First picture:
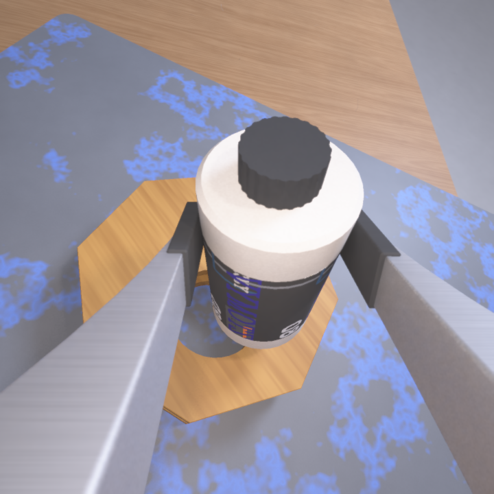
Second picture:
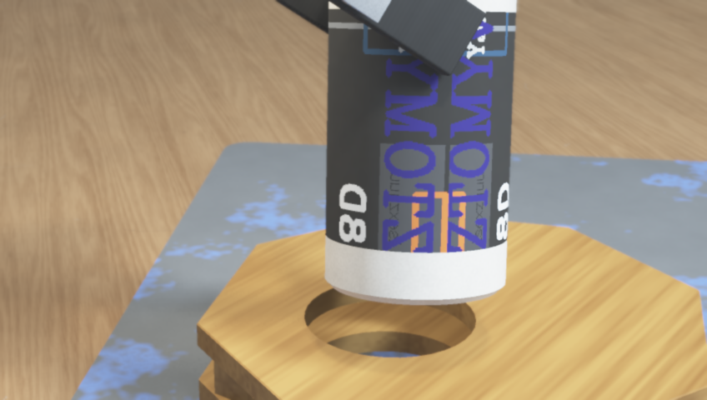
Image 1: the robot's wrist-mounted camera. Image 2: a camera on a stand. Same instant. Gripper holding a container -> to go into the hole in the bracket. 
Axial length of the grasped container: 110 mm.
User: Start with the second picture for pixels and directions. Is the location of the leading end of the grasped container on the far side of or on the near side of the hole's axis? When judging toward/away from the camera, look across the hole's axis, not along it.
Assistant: Near side
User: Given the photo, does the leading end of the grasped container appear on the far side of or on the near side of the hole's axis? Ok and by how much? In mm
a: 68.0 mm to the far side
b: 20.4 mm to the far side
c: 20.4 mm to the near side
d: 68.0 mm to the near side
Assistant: c
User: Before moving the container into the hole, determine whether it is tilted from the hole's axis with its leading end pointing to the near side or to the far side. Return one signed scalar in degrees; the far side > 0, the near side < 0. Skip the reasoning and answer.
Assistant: -12
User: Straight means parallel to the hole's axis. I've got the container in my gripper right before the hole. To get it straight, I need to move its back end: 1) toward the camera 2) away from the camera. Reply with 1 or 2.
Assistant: 1
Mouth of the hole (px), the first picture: (215, 310)
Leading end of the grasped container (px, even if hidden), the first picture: (260, 302)
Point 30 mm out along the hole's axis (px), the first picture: (224, 293)
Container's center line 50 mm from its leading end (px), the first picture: (267, 256)
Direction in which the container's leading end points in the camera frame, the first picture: [-0.03, 0.53, 0.85]
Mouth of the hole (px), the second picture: (390, 316)
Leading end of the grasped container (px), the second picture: (414, 284)
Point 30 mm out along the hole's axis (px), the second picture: (392, 227)
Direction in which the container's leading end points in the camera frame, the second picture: [-0.02, 0.99, 0.15]
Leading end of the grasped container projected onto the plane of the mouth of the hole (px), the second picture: (412, 348)
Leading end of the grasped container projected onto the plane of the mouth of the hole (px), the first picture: (251, 313)
